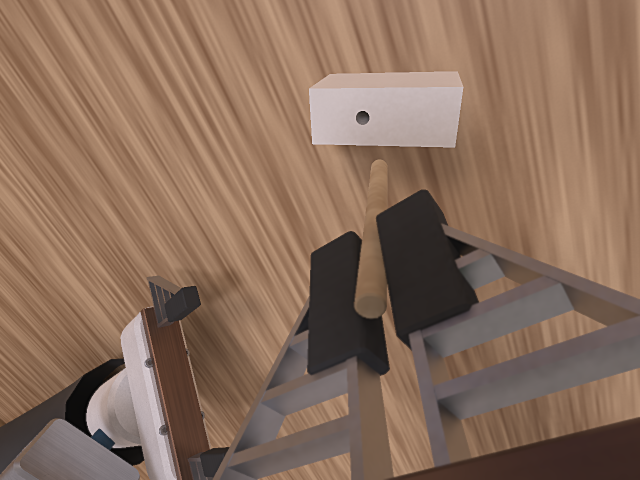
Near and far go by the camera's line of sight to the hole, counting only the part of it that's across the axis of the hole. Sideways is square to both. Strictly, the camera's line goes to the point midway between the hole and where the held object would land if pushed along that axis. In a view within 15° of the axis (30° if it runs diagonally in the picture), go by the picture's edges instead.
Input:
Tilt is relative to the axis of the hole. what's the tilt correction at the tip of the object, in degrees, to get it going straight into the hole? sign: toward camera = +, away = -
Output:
+4.2°
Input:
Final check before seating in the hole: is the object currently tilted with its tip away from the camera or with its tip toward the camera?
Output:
It is tilted with its tip 4.2° away from the camera.
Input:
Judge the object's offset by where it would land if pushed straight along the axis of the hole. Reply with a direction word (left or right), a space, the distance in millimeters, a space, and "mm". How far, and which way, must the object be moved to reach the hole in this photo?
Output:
left 11 mm
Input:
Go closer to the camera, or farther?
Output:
Closer.
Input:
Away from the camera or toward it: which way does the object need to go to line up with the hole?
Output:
toward
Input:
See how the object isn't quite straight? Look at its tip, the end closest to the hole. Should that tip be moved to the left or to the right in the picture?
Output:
Right
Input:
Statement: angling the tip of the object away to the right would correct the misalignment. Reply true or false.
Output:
true
